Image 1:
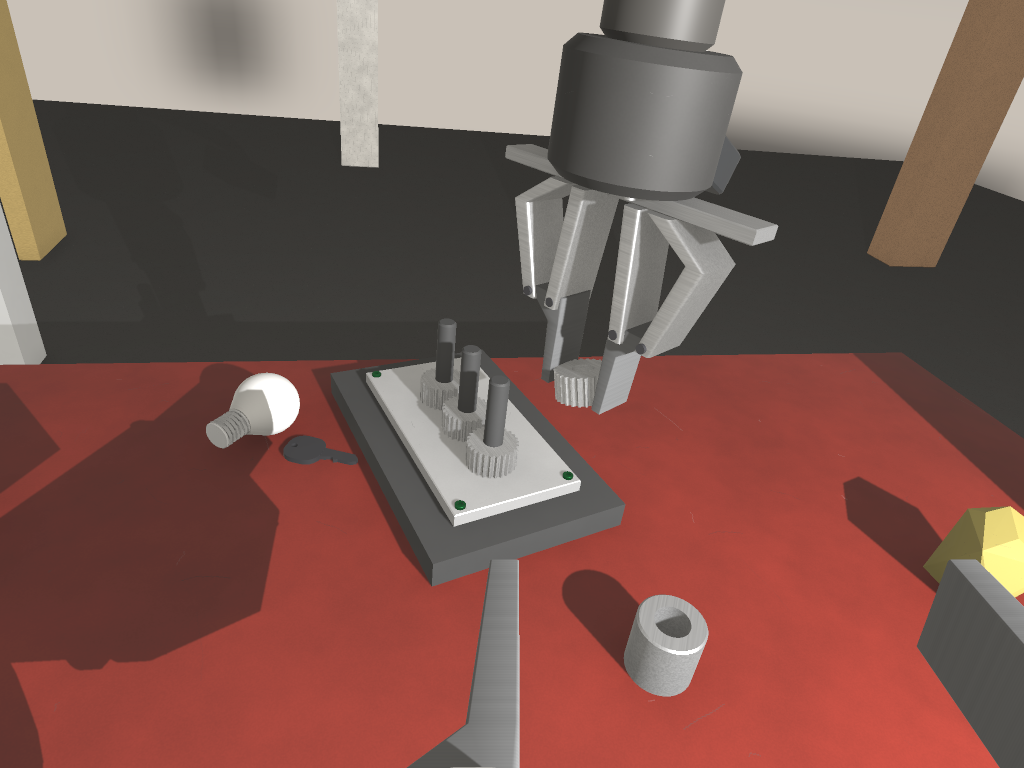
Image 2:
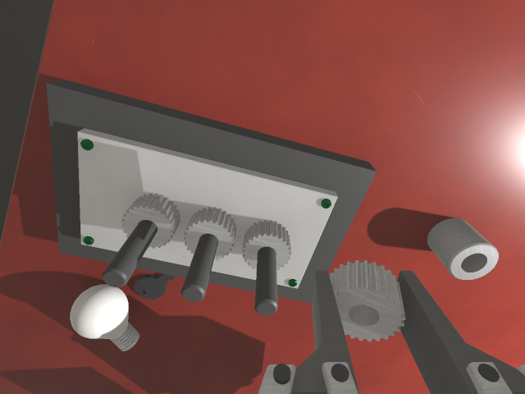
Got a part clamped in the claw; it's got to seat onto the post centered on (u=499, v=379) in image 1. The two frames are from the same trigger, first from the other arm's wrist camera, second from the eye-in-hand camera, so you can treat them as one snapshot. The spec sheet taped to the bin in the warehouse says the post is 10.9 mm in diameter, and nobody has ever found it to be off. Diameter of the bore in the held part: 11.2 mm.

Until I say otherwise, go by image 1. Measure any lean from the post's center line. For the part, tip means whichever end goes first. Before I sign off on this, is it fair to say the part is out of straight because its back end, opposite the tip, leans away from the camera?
Yes
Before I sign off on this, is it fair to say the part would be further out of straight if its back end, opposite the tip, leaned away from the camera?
Yes
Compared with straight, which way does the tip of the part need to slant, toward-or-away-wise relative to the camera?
Away from the camera
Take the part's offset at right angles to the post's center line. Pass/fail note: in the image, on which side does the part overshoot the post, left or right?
Right
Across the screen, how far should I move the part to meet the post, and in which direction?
43.5 mm to the left
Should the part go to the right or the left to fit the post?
It should go to the left.
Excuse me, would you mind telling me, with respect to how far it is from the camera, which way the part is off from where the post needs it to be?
Too near the camera
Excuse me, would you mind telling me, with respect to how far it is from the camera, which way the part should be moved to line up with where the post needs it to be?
Farther from the camera
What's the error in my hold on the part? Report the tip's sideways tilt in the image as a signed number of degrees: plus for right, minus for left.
11°
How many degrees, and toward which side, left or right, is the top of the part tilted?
11 degrees, left
